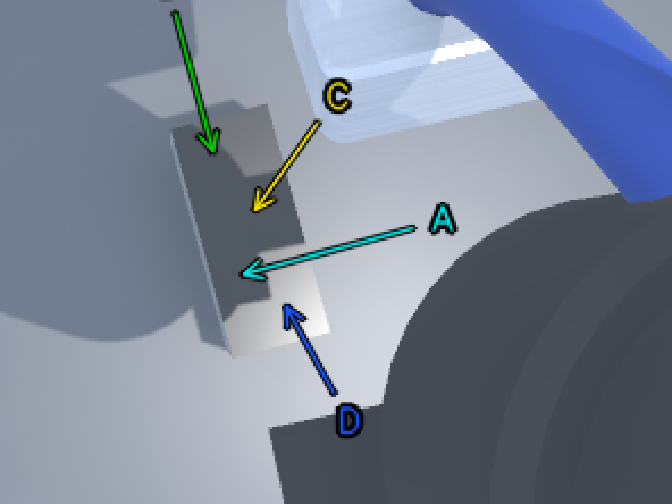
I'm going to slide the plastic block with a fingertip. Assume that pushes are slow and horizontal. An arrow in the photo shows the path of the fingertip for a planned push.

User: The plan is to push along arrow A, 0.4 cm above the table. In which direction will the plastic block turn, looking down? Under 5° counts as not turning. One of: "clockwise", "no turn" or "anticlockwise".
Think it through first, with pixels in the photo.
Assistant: The push goes from [413, 228] to [244, 274].
In the photo, it goes mostly left.
The center of mass is at [246, 231].
The push's line passes below the center of mass.
Pushing left, below the center of mass, turns it clockwise.
Answer: clockwise
